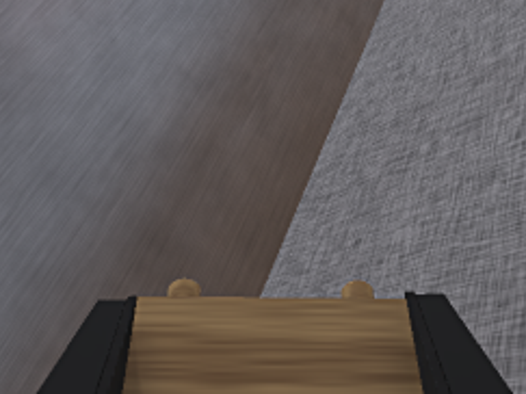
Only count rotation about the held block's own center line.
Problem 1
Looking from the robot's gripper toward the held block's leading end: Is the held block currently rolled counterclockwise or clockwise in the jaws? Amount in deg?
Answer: Clockwise, 3°
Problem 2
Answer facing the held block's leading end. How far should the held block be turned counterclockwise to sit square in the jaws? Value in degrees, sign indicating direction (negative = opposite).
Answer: -3
